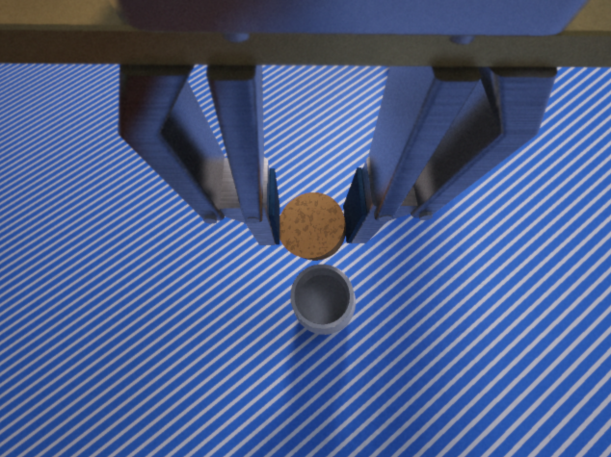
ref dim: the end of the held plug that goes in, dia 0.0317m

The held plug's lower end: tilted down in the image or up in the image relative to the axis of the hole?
Up
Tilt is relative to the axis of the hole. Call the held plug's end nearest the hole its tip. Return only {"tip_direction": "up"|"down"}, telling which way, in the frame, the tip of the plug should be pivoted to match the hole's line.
{"tip_direction": "down"}
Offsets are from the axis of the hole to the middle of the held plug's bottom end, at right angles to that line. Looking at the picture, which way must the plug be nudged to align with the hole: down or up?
Down
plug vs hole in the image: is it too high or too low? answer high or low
high
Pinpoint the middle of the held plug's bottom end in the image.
[321, 237]
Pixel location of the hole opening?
[321, 295]
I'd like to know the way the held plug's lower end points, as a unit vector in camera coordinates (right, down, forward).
[0.27, 0.27, 0.92]
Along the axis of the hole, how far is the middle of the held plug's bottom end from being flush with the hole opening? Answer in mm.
Hard to tell when looking along the axis: about 8 to 25 mm. A look from the side would settle it.
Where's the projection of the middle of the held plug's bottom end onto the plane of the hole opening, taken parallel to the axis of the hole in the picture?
[322, 244]
